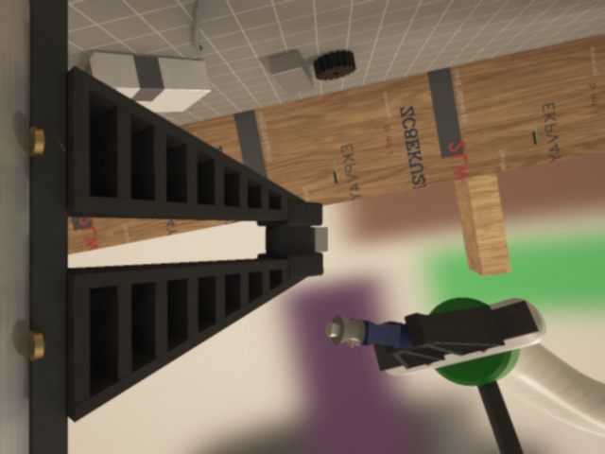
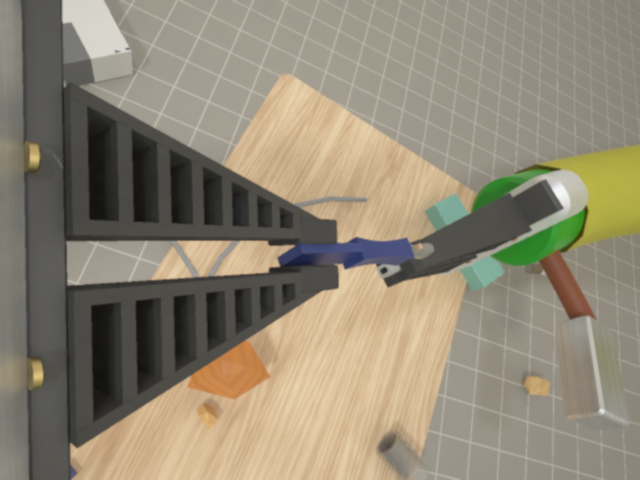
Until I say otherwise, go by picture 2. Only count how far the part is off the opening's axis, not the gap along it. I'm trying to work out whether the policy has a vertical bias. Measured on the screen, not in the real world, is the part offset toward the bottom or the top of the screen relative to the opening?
Top
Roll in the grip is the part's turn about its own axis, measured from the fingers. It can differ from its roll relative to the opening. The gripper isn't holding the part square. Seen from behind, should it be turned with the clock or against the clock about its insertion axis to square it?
It should be turned with the clock.
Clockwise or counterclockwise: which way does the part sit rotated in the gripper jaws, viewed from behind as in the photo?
Counterclockwise
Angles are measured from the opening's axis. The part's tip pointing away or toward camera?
away
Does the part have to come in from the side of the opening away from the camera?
No
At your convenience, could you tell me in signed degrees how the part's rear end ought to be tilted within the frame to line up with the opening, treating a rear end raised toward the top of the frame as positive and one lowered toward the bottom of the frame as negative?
-9°
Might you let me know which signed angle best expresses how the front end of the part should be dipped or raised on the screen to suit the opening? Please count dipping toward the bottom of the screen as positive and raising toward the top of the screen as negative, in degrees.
-9°
